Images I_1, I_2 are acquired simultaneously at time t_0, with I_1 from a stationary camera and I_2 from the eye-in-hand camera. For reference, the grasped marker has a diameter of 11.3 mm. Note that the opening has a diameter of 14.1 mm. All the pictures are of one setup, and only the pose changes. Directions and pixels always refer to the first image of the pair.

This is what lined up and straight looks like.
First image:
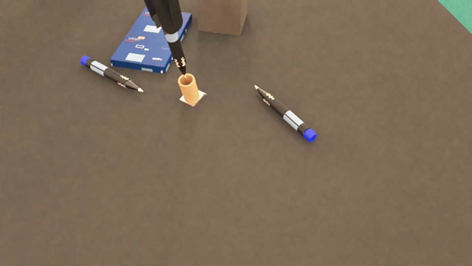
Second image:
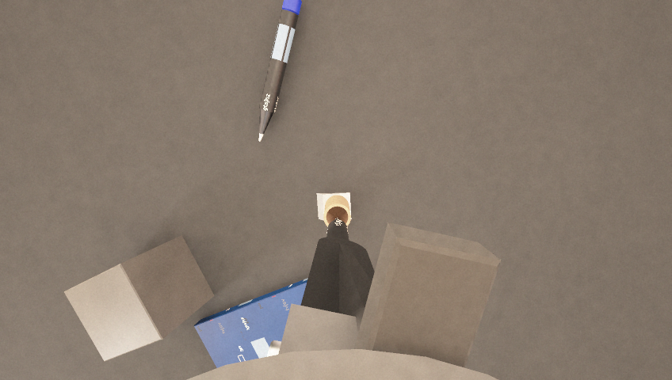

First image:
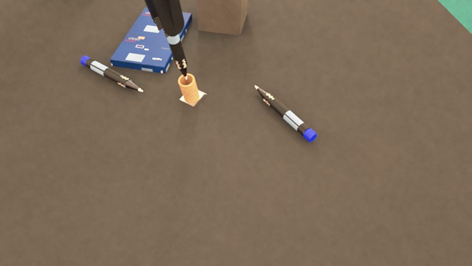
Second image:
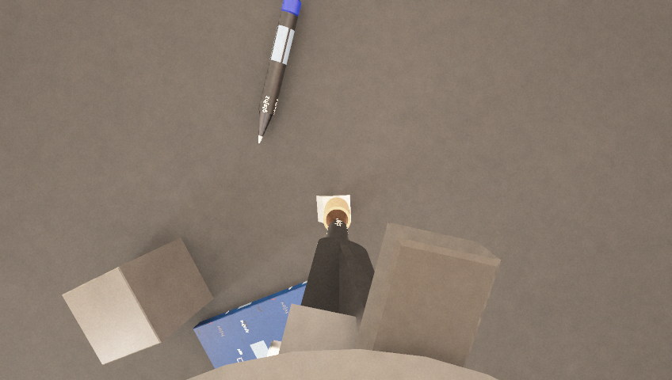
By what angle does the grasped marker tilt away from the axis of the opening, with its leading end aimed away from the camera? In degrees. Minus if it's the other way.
0
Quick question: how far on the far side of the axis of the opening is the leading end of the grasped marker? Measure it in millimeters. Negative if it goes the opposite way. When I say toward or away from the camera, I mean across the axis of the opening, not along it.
-1
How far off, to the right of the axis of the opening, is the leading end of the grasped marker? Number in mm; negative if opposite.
0
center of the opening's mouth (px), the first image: [186, 80]
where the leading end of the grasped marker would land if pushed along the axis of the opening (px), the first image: [186, 80]
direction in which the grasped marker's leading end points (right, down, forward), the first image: [0.10, 0.52, 0.85]

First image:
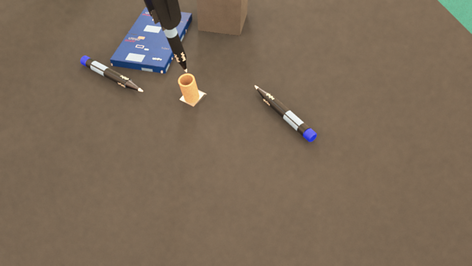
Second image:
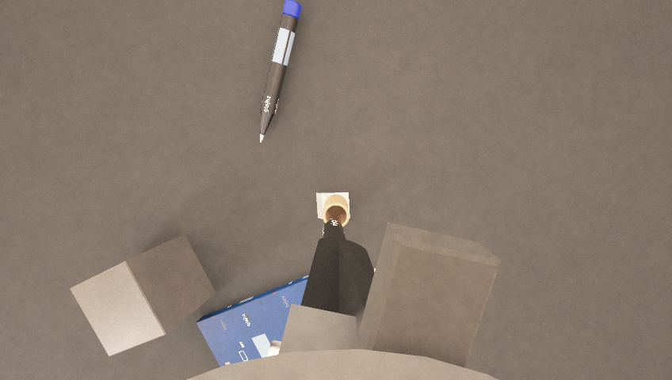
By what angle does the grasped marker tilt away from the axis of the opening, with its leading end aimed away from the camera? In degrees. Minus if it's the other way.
2
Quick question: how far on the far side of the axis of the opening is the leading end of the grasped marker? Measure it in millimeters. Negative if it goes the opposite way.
1
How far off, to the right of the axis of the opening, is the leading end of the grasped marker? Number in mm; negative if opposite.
3
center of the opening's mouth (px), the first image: [186, 80]
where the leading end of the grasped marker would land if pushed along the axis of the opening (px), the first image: [188, 78]
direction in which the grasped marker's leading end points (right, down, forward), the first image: [0.13, 0.48, 0.87]

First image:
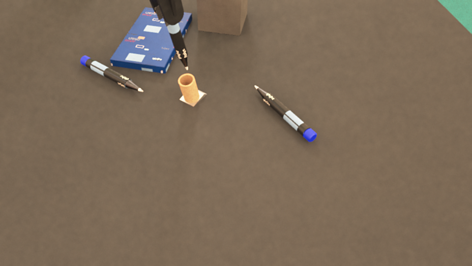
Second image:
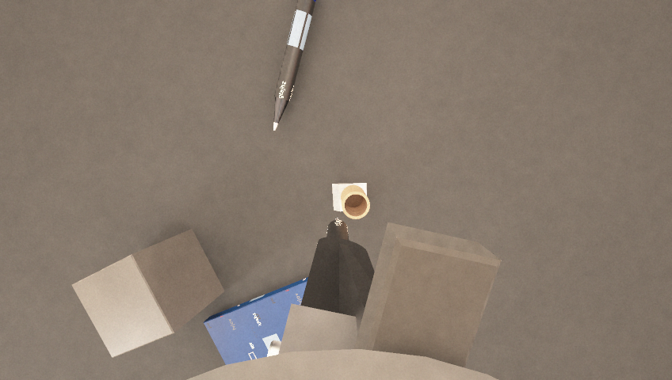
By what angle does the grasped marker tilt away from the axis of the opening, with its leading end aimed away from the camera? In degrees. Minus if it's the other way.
-1
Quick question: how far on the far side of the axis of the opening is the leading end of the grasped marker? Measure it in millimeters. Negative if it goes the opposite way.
14
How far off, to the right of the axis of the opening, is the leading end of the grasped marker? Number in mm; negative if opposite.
4
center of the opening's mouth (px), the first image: [186, 80]
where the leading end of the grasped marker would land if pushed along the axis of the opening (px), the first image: [187, 69]
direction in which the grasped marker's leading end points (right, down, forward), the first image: [0.12, 0.53, 0.84]

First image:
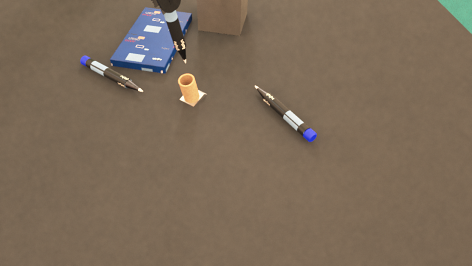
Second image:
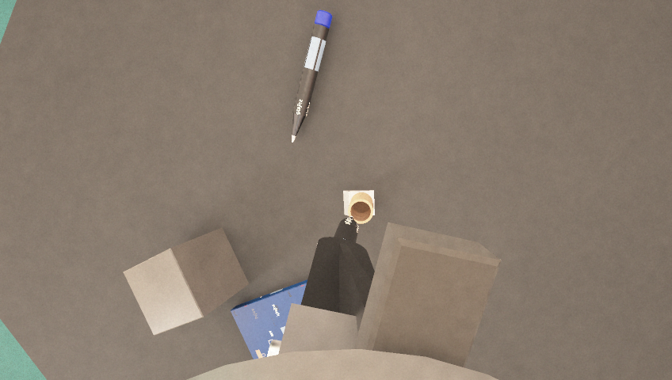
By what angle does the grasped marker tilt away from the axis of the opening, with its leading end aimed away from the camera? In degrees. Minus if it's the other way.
-3
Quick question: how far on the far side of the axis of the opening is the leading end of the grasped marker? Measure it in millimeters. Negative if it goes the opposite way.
2
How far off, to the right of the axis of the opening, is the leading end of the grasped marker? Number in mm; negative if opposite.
5
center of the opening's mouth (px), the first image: [186, 80]
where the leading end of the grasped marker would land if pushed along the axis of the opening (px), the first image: [190, 77]
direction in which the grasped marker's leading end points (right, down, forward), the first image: [0.12, 0.55, 0.82]

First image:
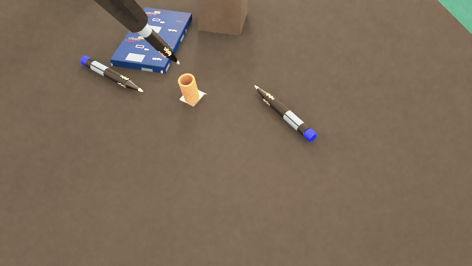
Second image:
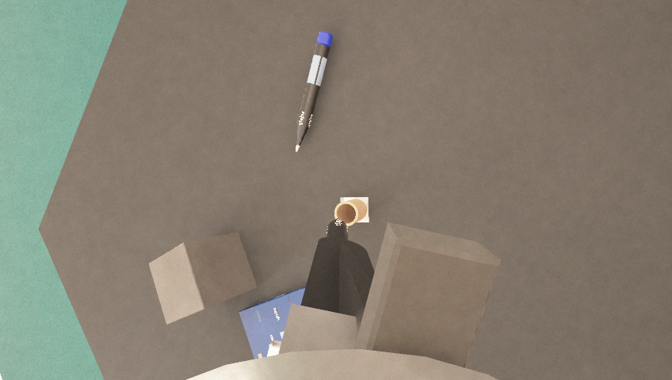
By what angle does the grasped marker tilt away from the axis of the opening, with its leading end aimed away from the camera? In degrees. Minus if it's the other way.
4
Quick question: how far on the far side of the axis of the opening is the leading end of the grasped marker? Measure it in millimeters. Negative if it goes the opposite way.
-1
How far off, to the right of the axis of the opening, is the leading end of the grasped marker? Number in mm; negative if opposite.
-2
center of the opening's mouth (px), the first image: [186, 80]
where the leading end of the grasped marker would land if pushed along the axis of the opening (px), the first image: [184, 81]
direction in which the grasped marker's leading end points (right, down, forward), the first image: [0.38, 0.34, 0.86]
